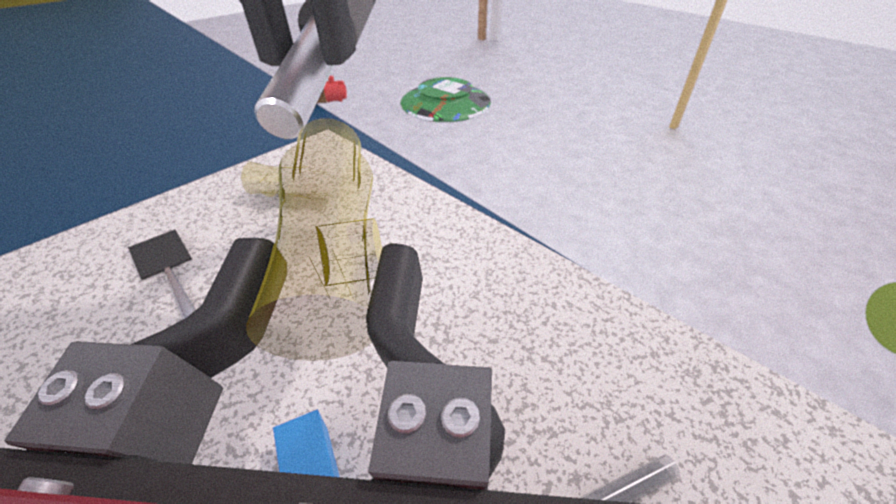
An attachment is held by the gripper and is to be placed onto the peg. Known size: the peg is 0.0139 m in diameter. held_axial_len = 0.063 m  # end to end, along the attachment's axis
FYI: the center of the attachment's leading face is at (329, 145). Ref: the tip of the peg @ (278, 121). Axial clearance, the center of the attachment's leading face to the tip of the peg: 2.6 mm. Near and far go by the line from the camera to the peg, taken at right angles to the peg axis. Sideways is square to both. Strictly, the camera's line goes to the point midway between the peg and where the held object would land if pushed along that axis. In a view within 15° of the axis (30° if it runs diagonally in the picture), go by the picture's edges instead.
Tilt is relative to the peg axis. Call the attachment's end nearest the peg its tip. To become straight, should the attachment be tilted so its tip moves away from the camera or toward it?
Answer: It should be tilted so its tip moves toward the camera.
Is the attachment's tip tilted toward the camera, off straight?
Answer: No.
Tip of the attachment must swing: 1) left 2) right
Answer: 2
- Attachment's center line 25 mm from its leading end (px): (325, 201)
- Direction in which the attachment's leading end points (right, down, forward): [-0.16, -0.75, 0.64]
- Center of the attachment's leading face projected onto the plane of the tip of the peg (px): (332, 139)
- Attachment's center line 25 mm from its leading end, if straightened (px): (304, 207)
